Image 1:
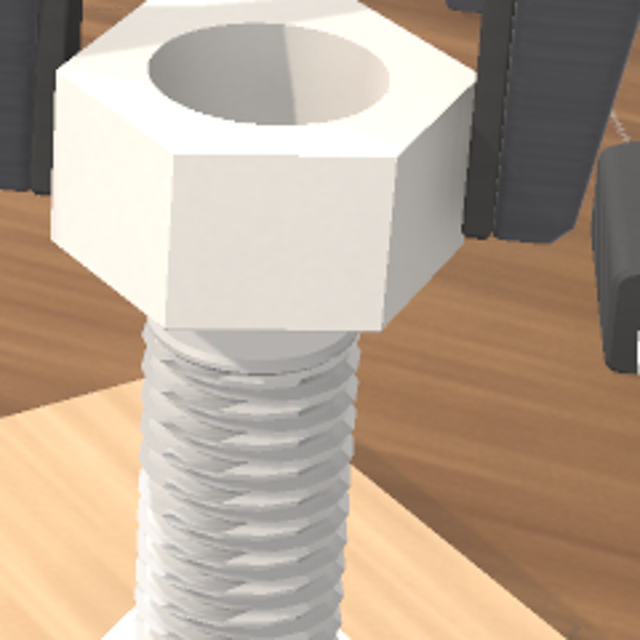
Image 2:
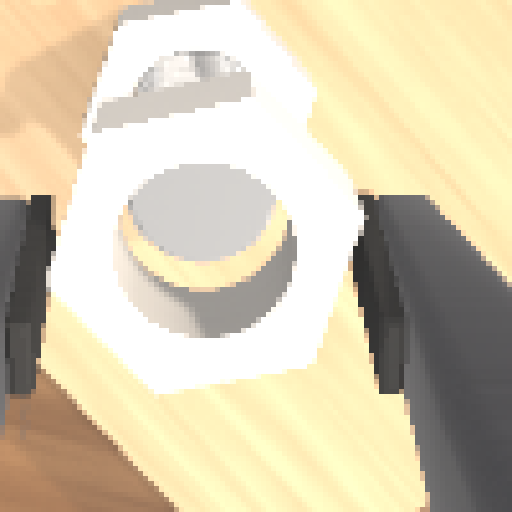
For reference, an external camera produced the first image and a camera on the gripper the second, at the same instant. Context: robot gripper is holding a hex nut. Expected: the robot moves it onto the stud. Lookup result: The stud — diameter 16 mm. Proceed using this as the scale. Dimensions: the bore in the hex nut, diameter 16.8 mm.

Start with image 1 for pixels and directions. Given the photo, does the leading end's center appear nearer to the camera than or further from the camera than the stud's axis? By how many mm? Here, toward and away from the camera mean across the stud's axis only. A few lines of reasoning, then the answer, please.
Image 1: leading end at (256, 245), stud at (253, 310)
Image 2: leading end at (203, 208), stud at (202, 192)
Let g be the gap along the axis, d the offset away from image 1's camera, and s the offset to the right in image 1
s ≈ 0.0 mm
In image 1 it looks 4.7 mm out along the axis: 0.88 g + 0.48 d = 4.7
In image 2 it looks 1.6 mm out along the axis: 0.28 g + 0.96 d + 0.05 s = 1.6
Solving: g = 5.3 mm, d = 0.1 mm
So: 0.1 mm further
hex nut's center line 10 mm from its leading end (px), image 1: (265, 119)
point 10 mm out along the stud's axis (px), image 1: (259, 187)
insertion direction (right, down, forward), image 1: [0.00, 0.87, 0.49]
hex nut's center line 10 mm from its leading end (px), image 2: (203, 239)
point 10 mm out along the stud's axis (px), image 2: (204, 221)
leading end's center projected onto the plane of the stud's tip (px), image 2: (202, 193)
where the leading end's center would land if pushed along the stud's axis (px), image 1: (253, 309)
